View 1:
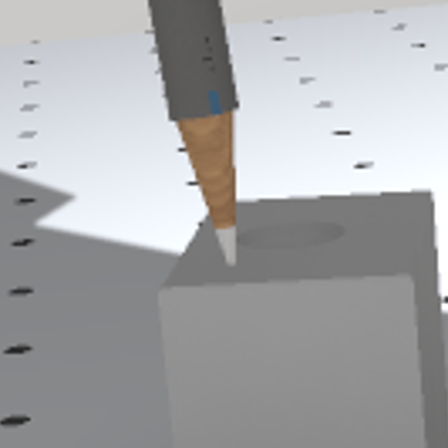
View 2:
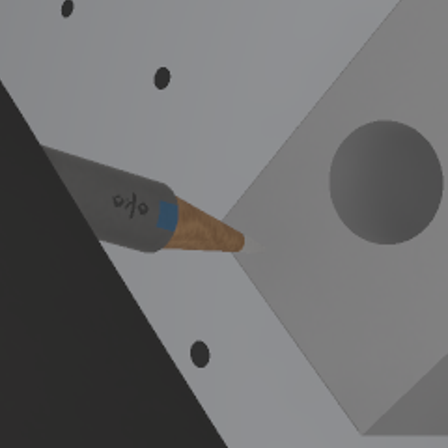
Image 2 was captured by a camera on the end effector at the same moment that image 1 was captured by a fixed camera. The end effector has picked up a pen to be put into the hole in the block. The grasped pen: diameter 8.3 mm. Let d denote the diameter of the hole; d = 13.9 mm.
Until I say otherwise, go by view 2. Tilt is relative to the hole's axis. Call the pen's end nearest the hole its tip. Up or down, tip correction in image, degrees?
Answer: Up 6°

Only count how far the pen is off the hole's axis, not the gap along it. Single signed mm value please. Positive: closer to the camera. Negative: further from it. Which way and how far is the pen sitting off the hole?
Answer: -14.5

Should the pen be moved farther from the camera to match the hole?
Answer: No

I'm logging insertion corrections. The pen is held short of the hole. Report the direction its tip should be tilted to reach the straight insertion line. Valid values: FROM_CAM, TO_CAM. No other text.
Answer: FROM_CAM

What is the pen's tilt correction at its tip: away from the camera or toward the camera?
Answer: The tip needs 2° away from the camera.
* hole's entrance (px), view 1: [290, 235]
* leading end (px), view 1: [231, 264]
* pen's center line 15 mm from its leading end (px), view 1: [209, 141]
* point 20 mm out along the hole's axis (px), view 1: [276, 79]
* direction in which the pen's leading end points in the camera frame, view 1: [0.16, 0.97, 0.18]
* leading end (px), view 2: [263, 249]
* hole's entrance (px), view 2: [383, 181]
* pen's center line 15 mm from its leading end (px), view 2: [173, 223]
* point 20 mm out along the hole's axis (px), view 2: [259, 158]
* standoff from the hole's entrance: 1.1 mm
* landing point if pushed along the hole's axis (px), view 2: [269, 250]
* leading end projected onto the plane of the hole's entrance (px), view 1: [232, 273]

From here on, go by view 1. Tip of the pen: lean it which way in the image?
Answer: Left

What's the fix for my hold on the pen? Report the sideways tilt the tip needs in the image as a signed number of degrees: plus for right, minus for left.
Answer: -5°
